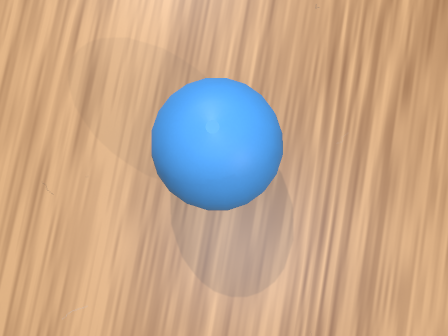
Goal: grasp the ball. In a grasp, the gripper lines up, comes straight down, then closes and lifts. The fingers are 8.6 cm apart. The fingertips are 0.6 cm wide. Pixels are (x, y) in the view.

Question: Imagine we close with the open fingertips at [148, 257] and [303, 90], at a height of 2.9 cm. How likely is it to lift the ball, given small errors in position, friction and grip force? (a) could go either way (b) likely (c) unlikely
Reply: b
